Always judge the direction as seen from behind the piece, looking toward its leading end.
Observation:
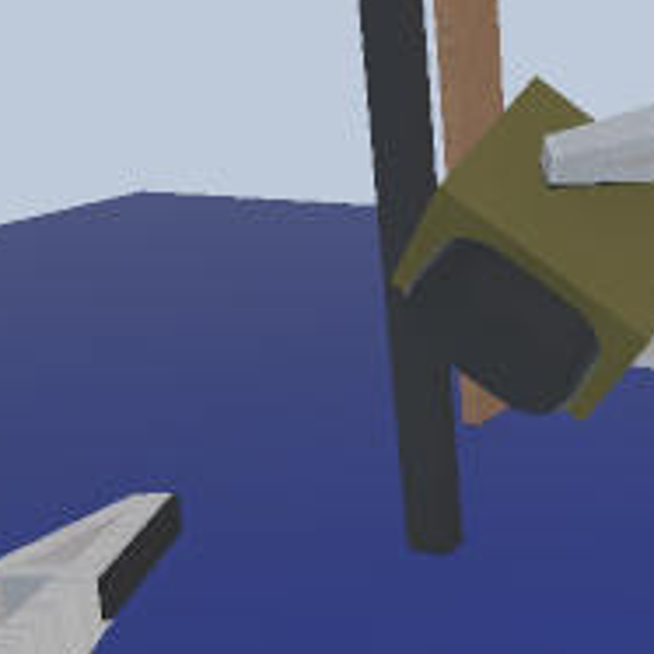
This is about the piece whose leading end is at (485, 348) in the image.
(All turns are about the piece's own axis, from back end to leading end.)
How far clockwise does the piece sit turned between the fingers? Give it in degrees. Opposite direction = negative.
-17
